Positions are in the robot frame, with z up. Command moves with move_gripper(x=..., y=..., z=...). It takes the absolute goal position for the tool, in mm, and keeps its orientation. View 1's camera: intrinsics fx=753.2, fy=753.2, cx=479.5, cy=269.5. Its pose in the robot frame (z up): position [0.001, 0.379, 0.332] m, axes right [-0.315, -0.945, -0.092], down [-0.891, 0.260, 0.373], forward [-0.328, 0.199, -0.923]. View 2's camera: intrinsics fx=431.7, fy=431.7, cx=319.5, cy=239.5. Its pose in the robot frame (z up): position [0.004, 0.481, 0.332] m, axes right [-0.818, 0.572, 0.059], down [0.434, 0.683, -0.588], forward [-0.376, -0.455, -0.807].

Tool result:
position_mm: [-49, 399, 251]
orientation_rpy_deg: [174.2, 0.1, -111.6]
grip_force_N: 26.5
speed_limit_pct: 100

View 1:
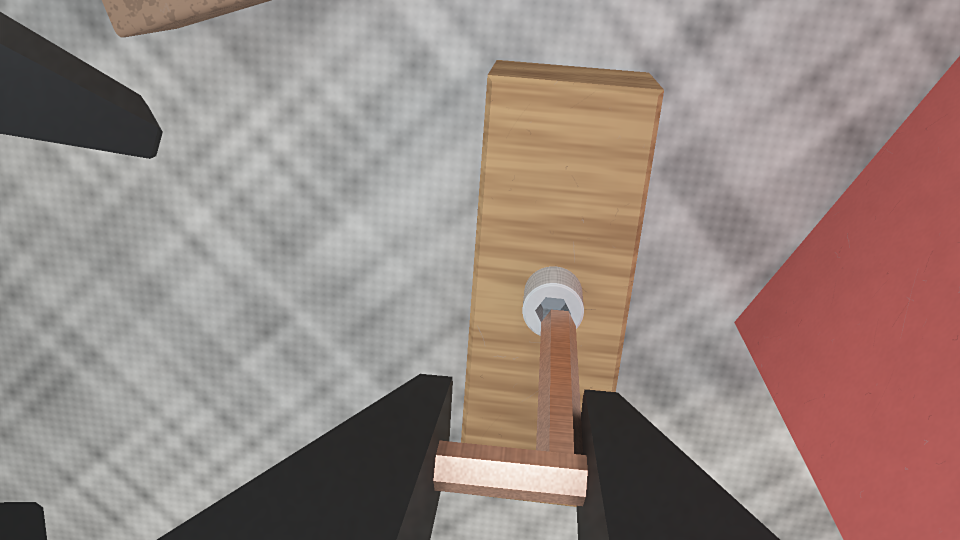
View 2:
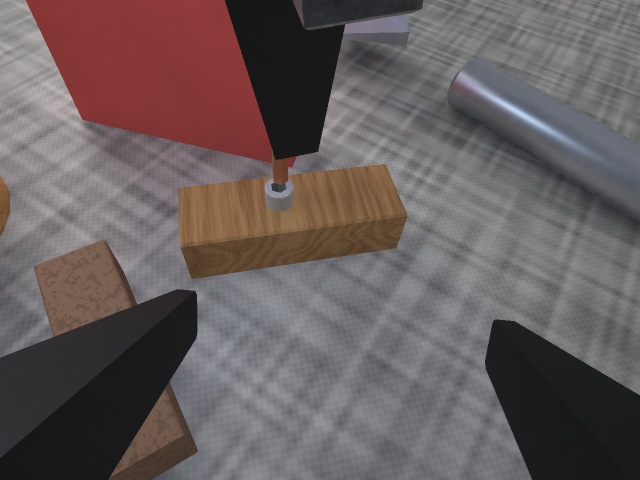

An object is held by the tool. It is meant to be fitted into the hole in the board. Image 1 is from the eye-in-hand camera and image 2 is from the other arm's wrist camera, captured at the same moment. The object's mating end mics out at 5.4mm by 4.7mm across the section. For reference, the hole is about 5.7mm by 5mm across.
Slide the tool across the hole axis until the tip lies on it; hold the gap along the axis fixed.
move_gripper(x=-48, y=400, z=251)

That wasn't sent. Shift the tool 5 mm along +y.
move_gripper(x=-49, y=404, z=251)
